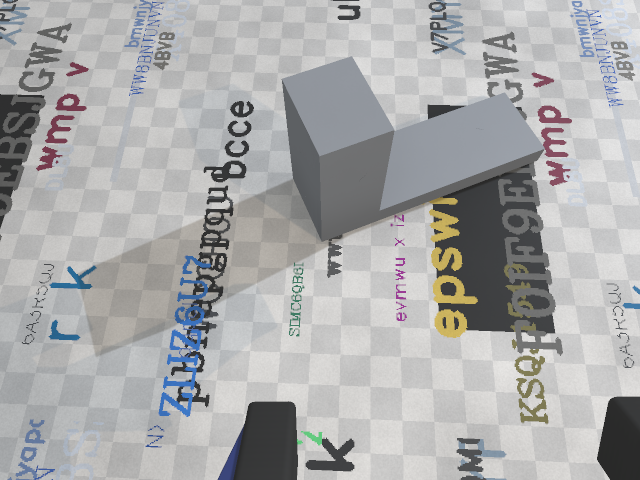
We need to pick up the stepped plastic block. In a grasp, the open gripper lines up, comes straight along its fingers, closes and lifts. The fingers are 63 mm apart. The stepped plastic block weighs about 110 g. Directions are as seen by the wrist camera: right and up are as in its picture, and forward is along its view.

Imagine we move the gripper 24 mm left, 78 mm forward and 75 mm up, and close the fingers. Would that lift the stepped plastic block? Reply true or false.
false

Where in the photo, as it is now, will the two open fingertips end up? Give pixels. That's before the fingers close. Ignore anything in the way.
(239, 142) and (417, 138)

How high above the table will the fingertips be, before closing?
74 mm
